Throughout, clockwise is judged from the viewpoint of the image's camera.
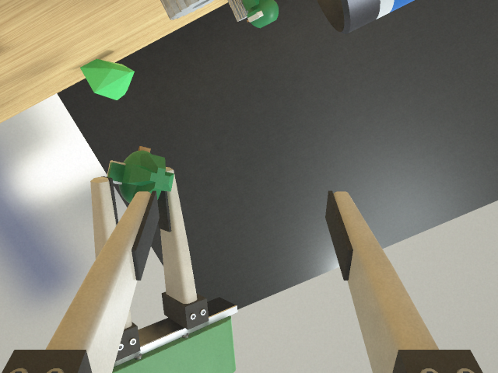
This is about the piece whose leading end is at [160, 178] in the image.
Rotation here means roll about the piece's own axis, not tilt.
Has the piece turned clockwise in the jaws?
Yes

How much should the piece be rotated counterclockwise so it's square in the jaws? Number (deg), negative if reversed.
21

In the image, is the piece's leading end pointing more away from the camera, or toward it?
Toward
